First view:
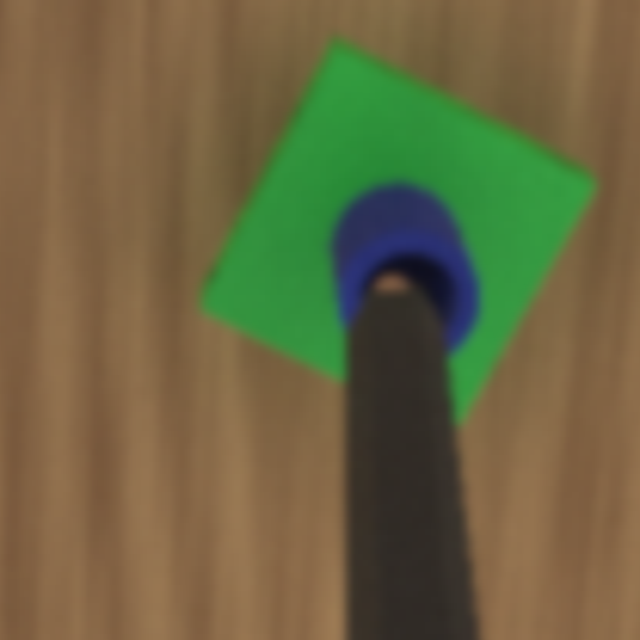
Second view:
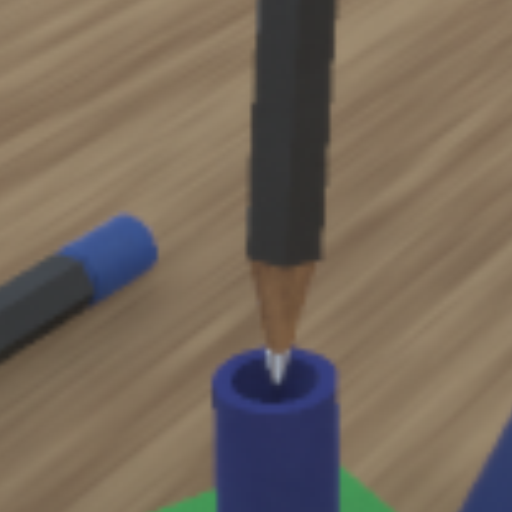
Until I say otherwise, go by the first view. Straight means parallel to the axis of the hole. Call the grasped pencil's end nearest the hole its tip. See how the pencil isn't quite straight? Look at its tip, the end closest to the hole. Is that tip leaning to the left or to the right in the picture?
Right
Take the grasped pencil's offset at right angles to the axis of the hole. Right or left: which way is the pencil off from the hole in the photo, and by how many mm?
Left, 1.9 mm
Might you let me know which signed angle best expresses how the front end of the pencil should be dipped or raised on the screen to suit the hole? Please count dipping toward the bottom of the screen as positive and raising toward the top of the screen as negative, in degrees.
+4°
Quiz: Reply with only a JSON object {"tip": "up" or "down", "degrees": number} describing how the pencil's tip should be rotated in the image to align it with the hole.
{"tip": "down", "degrees": 4}
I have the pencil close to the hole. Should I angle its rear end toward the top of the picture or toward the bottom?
Top
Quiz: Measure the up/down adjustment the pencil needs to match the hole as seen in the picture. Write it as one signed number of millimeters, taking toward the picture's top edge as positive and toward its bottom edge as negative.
-2.7 mm
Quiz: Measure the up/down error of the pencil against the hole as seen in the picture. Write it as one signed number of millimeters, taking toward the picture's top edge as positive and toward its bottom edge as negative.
+2.7 mm
